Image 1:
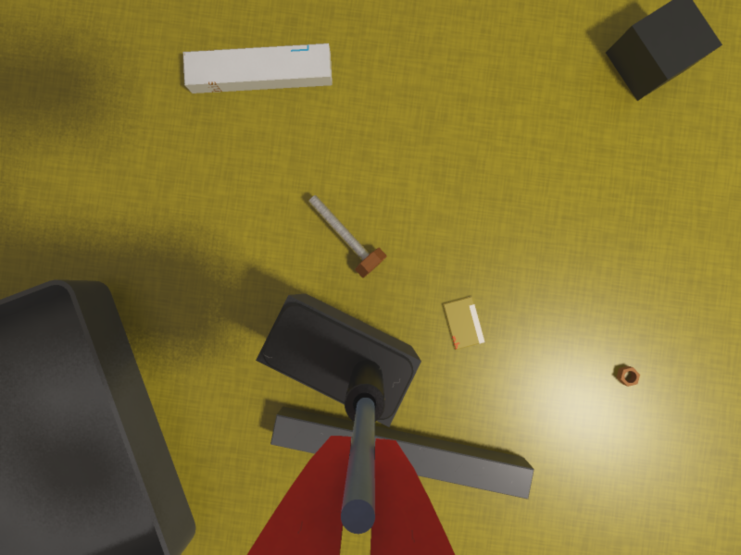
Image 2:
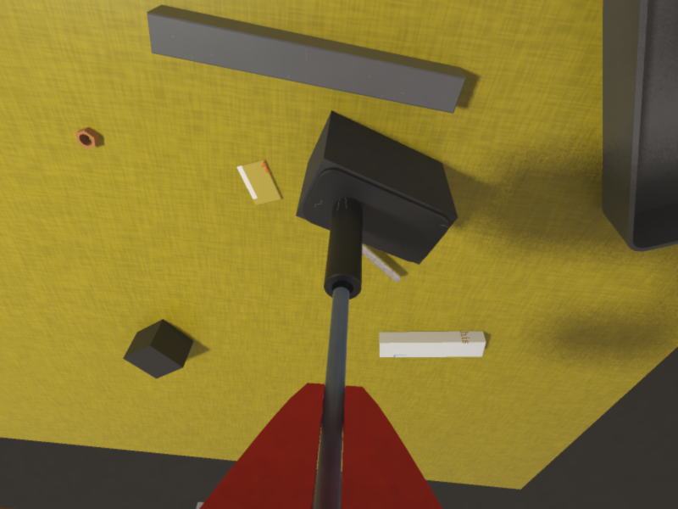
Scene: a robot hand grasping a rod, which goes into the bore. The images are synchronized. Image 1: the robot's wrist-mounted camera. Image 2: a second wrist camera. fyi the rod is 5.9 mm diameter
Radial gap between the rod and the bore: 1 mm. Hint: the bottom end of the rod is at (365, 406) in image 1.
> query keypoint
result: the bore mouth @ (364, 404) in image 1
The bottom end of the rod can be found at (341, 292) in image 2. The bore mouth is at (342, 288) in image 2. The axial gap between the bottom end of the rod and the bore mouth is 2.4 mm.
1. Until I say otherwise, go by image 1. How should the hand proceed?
It's lined up and straight, so guide it straight in.
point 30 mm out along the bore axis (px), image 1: (362, 434)
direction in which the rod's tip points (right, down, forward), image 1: [0.01, 0.02, 1.00]
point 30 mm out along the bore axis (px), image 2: (338, 358)
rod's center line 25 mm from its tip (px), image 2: (337, 351)
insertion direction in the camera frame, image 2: [0.05, -0.65, 0.75]
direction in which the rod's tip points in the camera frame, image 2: [0.05, -0.65, 0.75]
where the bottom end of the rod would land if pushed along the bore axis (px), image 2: (341, 288)
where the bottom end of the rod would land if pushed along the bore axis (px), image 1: (365, 404)
